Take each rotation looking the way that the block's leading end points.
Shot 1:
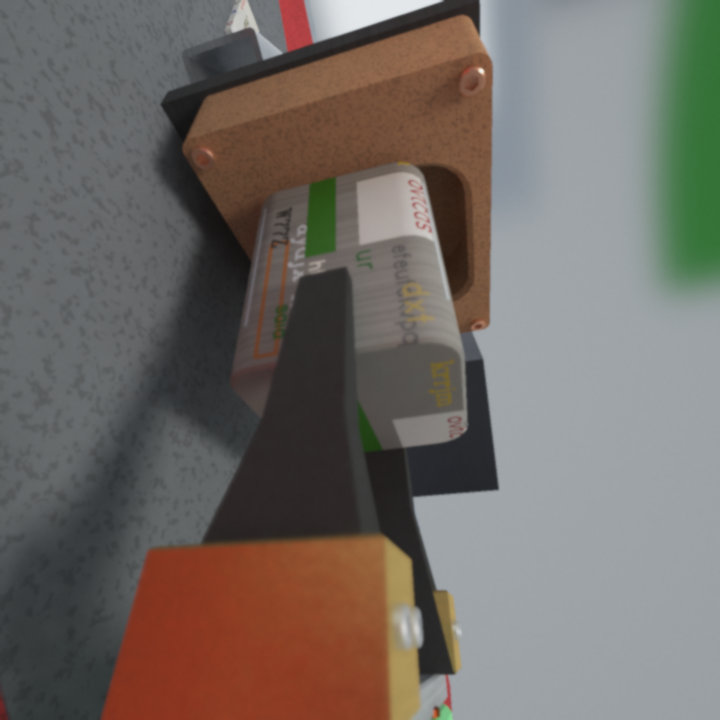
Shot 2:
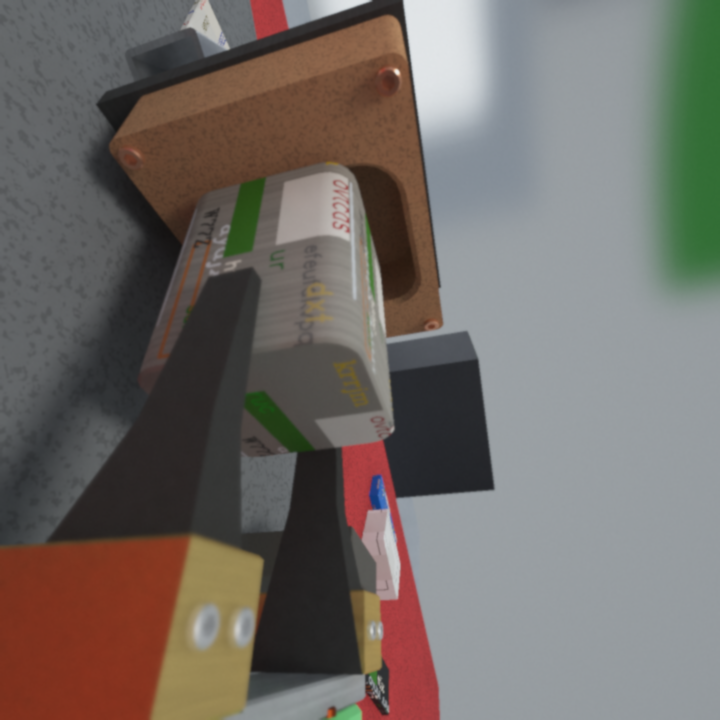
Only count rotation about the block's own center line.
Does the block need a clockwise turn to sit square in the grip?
No
